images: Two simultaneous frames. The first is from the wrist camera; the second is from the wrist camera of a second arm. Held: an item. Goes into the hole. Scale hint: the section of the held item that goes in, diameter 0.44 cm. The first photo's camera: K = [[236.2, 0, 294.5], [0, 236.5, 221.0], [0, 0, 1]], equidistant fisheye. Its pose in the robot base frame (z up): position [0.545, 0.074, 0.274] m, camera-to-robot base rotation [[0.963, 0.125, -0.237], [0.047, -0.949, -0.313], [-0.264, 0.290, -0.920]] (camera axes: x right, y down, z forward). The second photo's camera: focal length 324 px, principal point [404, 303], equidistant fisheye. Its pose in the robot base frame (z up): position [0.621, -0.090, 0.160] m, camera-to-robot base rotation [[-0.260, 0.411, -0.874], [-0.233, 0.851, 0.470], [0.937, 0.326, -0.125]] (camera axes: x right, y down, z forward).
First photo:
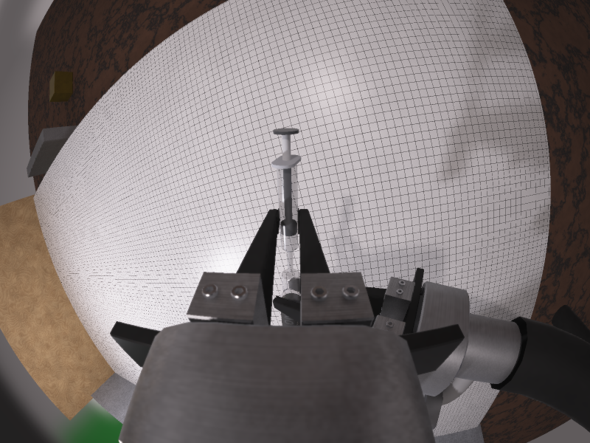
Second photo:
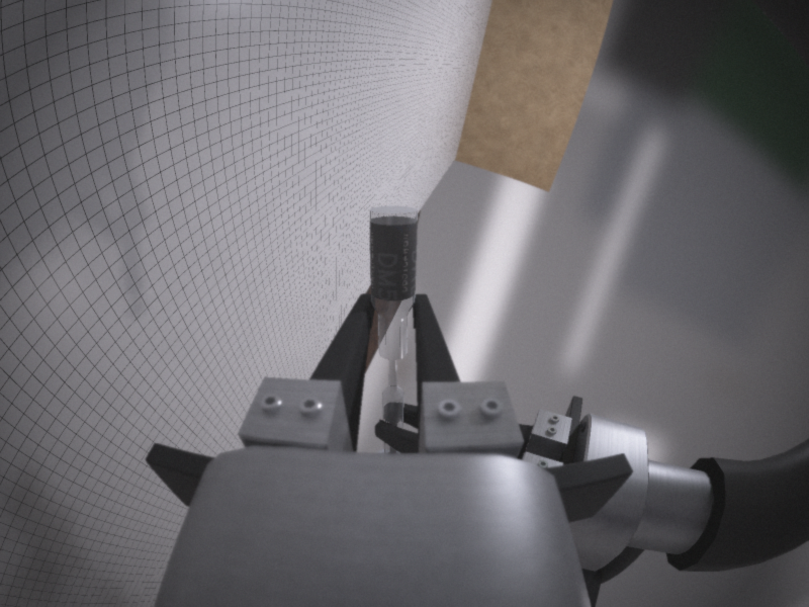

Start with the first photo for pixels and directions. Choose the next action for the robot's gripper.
It's lined up and straight, so push it straight in.
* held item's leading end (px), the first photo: [290, 270]
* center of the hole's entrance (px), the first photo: [290, 273]
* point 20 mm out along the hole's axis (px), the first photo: [289, 249]
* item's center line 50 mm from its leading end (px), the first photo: [288, 200]
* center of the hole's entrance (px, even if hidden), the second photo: [392, 352]
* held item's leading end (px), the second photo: [392, 358]
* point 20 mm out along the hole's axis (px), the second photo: [392, 388]
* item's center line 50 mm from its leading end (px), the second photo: [393, 435]
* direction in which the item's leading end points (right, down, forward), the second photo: [0.02, -0.90, -0.43]
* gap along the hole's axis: 3 mm
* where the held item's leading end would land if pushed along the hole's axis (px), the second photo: [392, 352]
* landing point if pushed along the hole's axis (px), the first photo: [290, 273]
